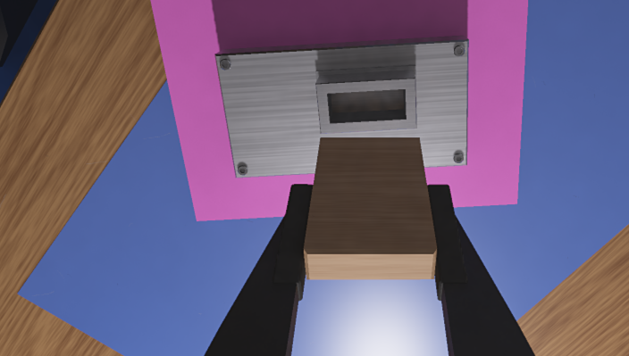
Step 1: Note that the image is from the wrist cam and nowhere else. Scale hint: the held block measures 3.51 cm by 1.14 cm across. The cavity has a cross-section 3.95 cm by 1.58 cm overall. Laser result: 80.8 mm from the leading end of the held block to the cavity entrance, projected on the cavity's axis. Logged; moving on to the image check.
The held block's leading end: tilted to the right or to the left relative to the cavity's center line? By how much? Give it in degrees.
0 degrees

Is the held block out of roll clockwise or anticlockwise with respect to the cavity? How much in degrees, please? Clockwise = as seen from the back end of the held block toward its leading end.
Clockwise, 4 degrees

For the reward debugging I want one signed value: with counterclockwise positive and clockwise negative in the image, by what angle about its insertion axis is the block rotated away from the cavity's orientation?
-4°

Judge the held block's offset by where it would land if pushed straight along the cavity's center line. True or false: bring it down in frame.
True

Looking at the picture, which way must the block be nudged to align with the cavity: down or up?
Down

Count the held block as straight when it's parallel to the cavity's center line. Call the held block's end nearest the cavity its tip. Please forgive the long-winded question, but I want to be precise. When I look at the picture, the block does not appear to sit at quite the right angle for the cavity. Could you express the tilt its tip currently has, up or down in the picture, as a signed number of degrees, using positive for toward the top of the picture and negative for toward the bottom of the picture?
+13°
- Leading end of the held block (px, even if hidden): (369, 149)
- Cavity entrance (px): (367, 106)
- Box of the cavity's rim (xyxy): [326, 89, 406, 123]
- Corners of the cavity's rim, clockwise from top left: (326, 93), (405, 89), (406, 119), (329, 123)
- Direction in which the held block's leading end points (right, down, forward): [-0.01, -0.58, 0.82]
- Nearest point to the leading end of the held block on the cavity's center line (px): (365, 161)
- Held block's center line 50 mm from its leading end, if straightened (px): (369, 208)
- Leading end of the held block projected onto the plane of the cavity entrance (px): (370, 97)
